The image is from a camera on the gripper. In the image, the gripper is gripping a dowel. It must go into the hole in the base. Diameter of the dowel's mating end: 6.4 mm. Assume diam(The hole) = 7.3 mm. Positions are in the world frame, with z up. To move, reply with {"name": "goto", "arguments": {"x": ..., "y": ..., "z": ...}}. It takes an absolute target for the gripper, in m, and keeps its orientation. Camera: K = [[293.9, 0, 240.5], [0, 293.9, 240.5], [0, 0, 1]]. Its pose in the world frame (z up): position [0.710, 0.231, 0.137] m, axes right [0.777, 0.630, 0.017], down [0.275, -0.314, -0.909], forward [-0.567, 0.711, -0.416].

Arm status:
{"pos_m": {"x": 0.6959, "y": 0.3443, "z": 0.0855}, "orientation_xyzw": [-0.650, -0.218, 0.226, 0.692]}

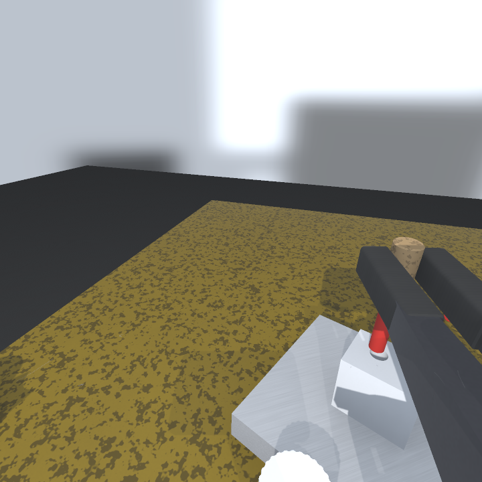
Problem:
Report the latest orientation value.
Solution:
[-0.650, -0.218, 0.226, 0.692]
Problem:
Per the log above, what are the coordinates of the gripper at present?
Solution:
{"x": 0.6959, "y": 0.3443, "z": 0.0855}
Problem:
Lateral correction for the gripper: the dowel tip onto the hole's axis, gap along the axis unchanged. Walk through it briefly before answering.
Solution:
Now at {"x": 0.6959, "y": 0.3443, "z": 0.0855}
Move by {"x": 0.0019, "y": -0.0024, "z": 0.0000}
x: 0.6959 + 0.0019 = 0.6978
y: 0.3443 - 0.0024 = 0.3419
z: 0.0855 + 0.0000 = 0.0855
Answer: {"name": "goto", "arguments": {"x": 0.6978, "y": 0.3419, "z": 0.0855}}
